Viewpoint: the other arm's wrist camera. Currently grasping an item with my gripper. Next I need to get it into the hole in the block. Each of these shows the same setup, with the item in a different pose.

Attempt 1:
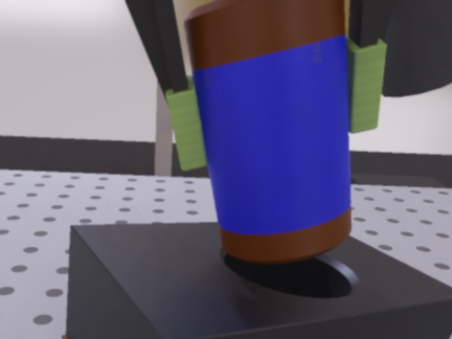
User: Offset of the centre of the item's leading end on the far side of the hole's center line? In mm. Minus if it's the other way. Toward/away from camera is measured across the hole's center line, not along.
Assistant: -2.4
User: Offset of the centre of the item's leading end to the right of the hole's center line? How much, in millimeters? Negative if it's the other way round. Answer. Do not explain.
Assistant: -3.4
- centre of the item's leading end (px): (284, 239)

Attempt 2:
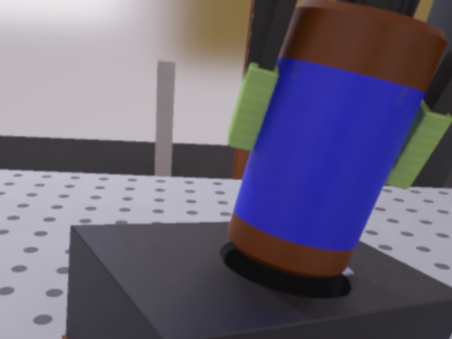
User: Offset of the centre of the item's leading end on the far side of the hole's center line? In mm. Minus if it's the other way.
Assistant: 0.5
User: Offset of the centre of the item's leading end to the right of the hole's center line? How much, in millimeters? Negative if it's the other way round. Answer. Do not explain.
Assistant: -2.5
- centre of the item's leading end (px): (284, 252)

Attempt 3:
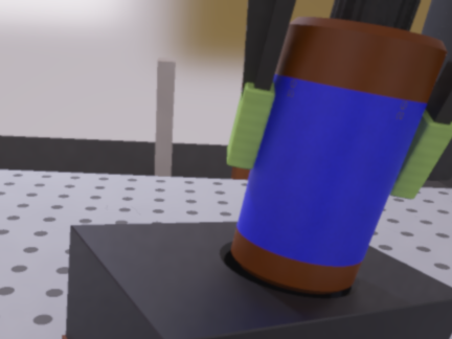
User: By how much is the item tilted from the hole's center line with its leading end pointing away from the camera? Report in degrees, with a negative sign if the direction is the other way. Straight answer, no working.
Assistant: 0
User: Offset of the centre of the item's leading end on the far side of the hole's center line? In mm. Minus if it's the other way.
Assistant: -2.8
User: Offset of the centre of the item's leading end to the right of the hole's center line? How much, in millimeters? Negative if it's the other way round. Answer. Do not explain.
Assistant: 0.8
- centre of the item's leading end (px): (290, 266)

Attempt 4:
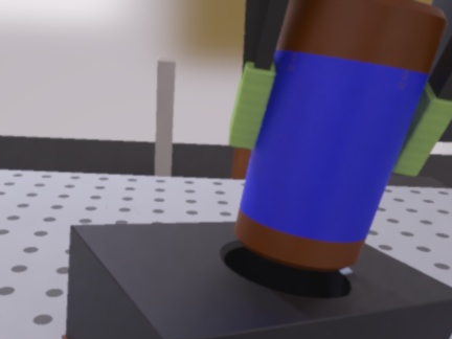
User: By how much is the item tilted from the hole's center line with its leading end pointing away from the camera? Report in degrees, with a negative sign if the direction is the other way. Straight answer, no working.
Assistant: 0
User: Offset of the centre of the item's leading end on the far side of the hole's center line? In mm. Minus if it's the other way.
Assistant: -0.1
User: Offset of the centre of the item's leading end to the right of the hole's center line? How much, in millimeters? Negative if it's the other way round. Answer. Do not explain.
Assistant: 0.0
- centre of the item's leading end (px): (293, 247)

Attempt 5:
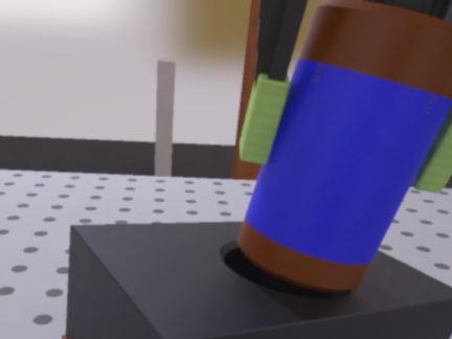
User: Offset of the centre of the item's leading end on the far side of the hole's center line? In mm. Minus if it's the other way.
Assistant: -6.4
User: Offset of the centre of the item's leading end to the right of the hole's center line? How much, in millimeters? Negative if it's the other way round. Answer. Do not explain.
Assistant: 2.4
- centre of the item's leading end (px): (296, 262)

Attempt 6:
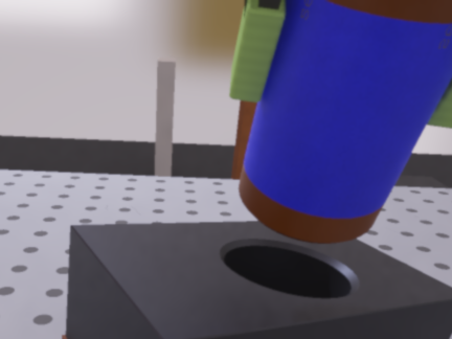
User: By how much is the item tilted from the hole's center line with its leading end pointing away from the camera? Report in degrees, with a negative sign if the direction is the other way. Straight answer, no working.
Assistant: 19
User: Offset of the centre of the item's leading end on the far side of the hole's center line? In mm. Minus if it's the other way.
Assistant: -8.5
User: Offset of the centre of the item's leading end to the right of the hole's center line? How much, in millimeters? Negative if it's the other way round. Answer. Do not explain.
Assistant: -0.6
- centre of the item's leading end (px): (304, 203)

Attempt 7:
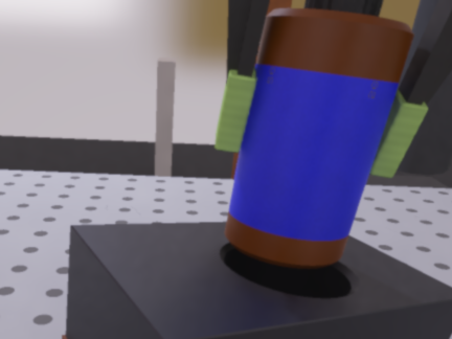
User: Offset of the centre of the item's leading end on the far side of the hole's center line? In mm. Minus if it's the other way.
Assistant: 7.9
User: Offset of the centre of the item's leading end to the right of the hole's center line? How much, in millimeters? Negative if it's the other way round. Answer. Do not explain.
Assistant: -4.2
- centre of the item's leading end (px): (281, 246)

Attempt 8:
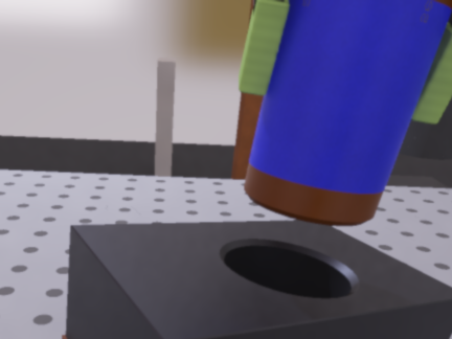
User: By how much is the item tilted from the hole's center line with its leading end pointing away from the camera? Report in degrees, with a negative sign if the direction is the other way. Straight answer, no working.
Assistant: 0
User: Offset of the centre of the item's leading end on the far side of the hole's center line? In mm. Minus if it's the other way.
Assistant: 0.0
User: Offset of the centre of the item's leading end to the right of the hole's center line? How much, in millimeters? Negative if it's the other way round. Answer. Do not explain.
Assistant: 0.0
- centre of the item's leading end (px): (305, 205)
